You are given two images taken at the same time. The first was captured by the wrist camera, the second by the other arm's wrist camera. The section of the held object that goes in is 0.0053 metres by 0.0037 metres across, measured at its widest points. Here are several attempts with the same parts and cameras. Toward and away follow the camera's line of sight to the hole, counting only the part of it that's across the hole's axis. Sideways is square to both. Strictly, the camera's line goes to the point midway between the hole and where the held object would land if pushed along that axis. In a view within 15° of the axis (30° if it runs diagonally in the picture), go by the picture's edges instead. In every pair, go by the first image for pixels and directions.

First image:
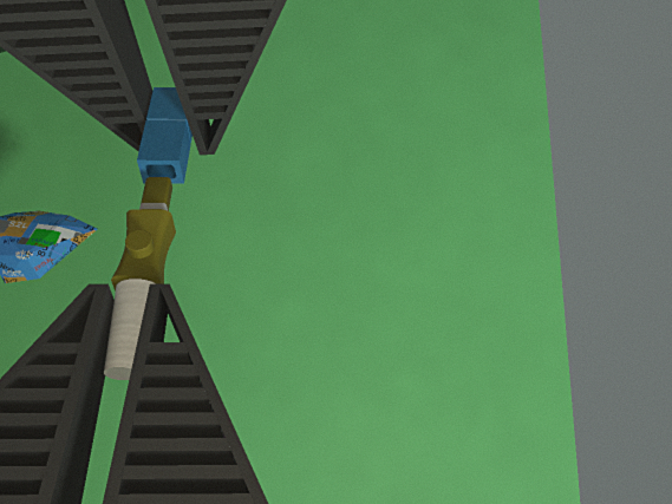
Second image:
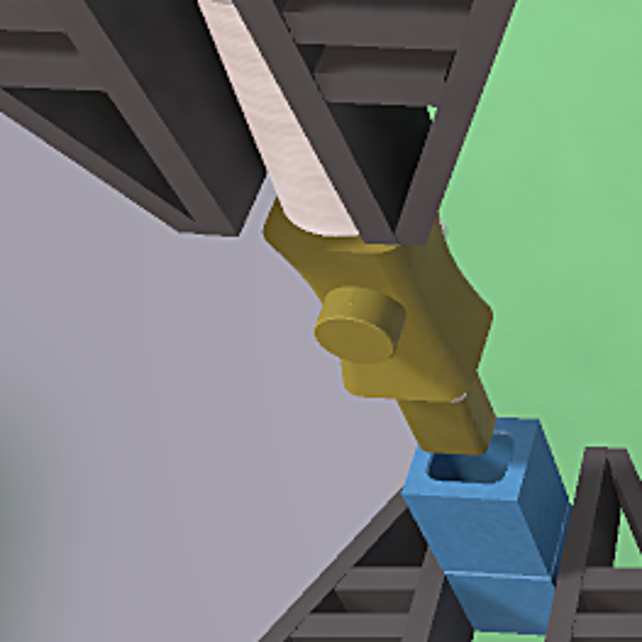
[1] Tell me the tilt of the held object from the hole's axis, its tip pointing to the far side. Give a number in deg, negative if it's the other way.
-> 0
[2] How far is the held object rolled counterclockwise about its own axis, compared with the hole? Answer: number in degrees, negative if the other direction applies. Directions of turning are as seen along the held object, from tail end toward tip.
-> 0
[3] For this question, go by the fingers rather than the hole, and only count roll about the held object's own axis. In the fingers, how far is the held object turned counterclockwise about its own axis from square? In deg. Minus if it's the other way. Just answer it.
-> 0
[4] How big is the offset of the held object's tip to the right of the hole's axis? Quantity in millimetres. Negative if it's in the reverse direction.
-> 0.2
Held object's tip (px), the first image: [159, 182]
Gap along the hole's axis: 3.1 mm

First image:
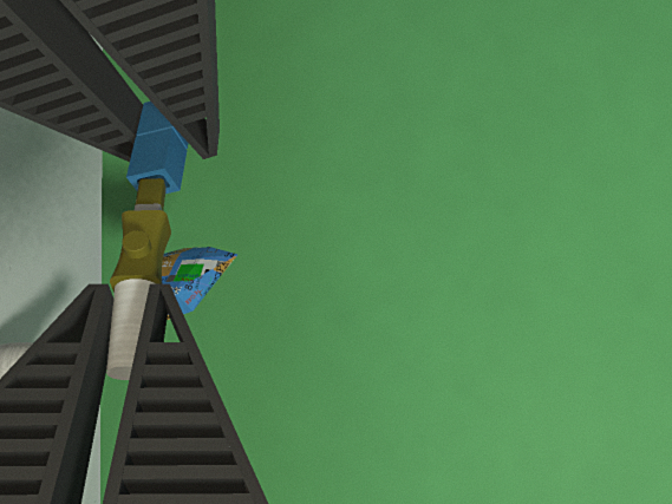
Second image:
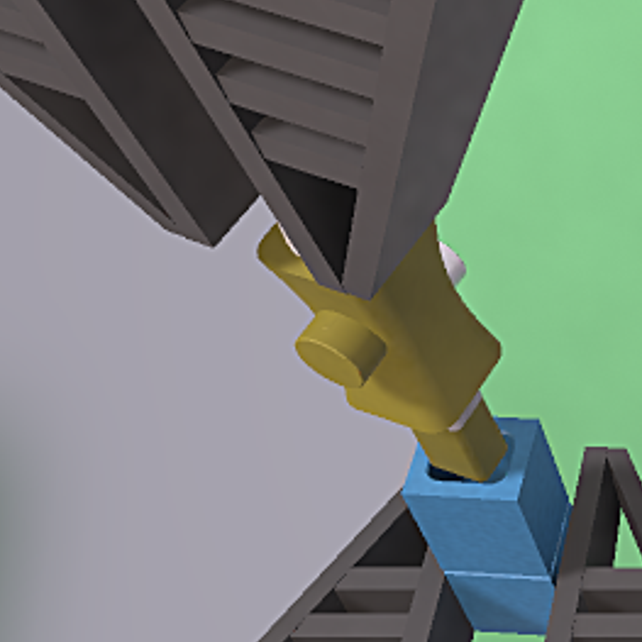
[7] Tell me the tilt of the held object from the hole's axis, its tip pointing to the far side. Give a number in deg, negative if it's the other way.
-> 2
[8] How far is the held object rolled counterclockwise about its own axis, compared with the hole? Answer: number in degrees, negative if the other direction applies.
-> -18
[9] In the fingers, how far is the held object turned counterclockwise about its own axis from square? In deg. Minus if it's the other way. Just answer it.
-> 0
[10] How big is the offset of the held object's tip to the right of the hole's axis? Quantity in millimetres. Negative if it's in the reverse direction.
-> -0.1
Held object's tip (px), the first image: [152, 184]
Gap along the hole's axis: 0.3 mm

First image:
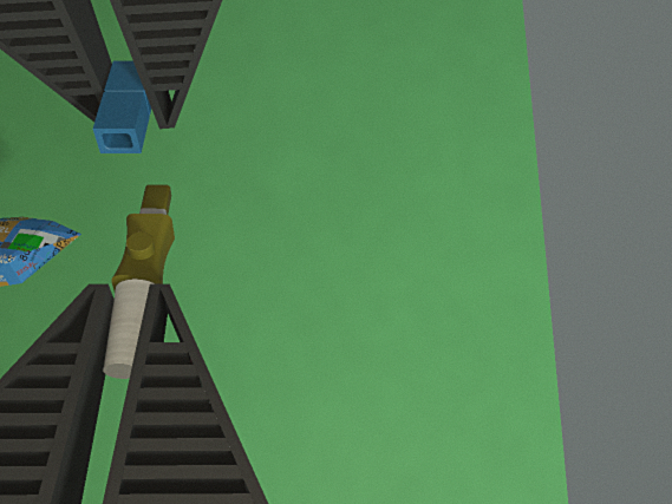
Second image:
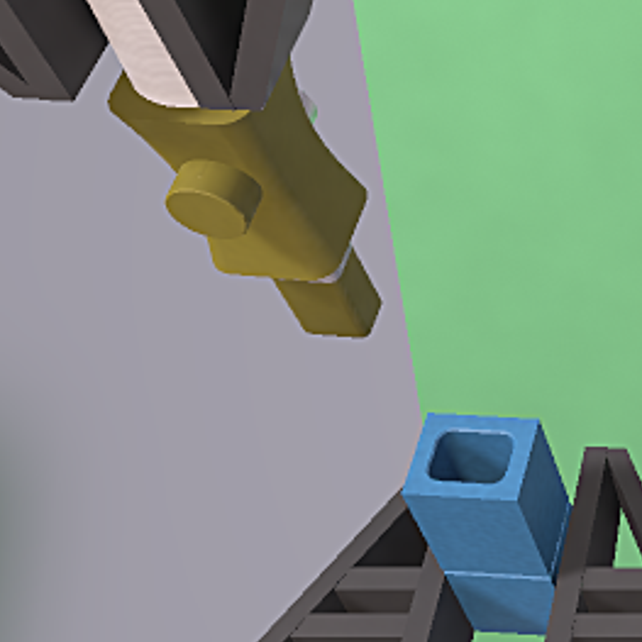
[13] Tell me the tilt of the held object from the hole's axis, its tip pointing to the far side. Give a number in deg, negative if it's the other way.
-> 3
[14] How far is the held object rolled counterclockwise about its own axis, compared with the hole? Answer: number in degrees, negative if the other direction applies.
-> -2
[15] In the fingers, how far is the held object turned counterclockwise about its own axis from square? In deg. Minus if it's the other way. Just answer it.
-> -2
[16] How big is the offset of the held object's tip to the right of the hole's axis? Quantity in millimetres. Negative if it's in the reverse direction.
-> 10.7
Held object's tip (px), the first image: [158, 190]
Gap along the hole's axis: 8.9 mm

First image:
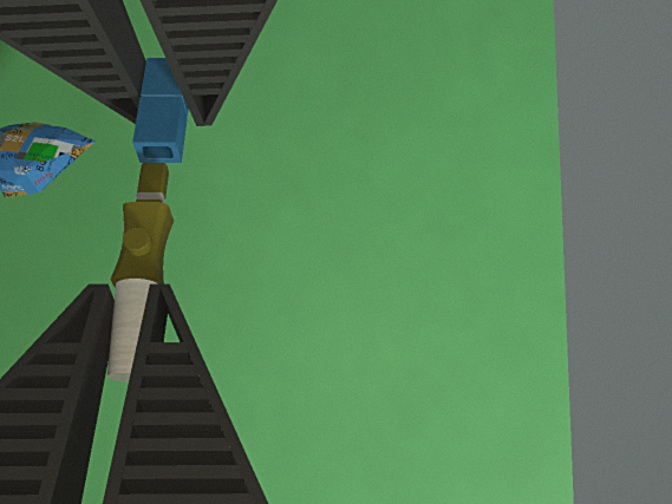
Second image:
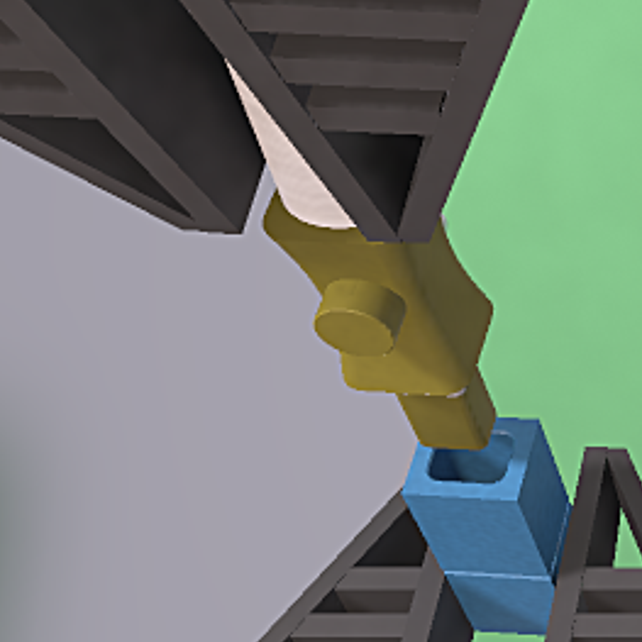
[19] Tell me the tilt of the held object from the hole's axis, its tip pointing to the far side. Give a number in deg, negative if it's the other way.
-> 0
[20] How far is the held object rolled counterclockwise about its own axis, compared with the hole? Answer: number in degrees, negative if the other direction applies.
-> 0
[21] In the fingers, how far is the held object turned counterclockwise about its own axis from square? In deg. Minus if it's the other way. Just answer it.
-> 0
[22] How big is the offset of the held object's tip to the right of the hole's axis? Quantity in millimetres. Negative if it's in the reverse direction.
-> 0.0
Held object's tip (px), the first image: [155, 167]
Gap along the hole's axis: 3.8 mm

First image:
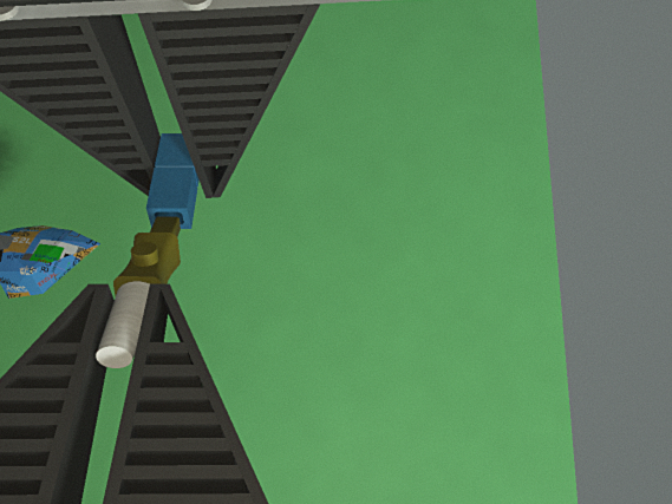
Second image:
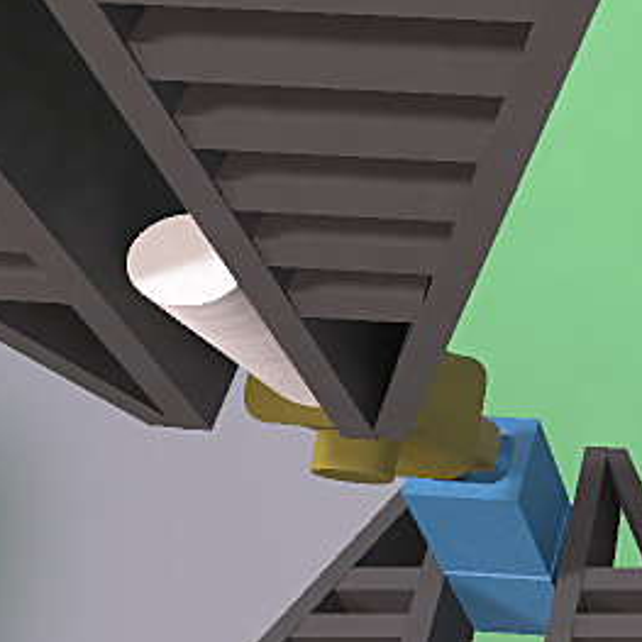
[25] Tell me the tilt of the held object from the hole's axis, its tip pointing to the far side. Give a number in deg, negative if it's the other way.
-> 19
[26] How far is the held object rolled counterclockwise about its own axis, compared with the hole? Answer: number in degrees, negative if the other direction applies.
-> 0
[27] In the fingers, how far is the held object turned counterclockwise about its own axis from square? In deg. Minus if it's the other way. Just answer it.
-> 0
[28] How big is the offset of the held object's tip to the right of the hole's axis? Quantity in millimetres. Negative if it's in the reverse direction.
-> 0.0
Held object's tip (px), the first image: [168, 223]
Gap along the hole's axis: 1.5 mm

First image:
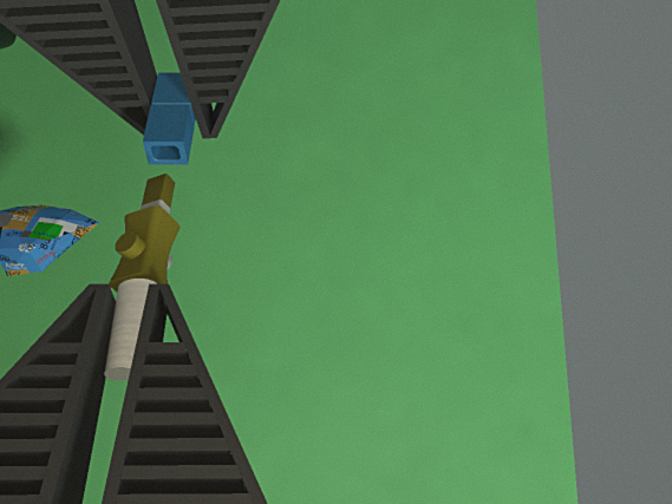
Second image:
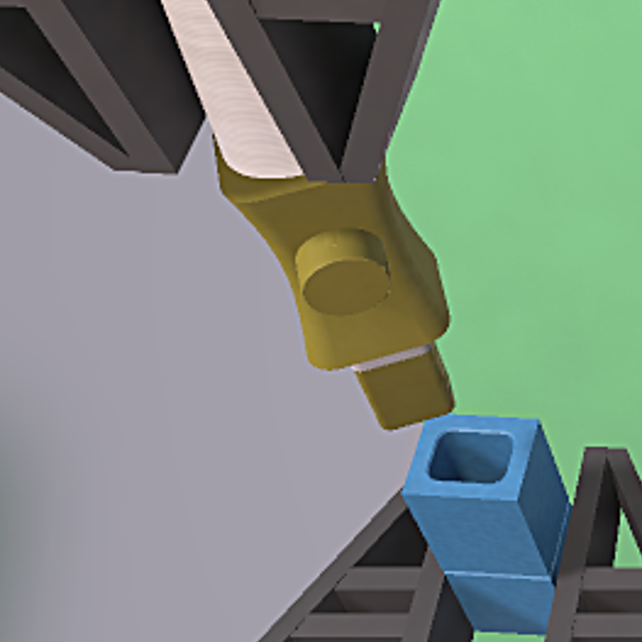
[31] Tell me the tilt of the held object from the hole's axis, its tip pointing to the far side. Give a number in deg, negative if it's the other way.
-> -1
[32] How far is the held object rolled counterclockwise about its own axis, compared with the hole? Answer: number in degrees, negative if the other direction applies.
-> 25
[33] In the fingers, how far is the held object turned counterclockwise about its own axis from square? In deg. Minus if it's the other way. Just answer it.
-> 25
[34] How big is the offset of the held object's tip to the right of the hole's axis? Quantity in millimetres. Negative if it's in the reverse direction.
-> 0.3
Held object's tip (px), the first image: [161, 181]
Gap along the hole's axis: 10.4 mm
